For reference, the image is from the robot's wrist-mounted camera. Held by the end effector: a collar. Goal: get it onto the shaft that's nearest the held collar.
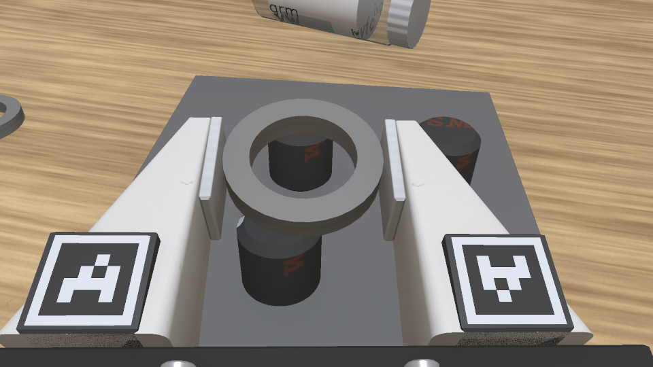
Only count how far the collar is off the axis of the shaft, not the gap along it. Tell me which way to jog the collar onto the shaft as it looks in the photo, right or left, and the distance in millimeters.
Left, 5.8 millimeters
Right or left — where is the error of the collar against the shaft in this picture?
Right
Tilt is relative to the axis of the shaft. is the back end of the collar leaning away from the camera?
no
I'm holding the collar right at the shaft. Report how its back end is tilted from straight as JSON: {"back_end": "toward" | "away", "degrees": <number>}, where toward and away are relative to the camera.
{"back_end": "toward", "degrees": 14.3}
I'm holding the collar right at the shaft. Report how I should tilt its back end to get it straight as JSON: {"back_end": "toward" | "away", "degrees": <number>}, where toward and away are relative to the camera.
{"back_end": "away", "degrees": 14.3}
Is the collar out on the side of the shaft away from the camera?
Yes
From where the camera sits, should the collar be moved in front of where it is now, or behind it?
in front
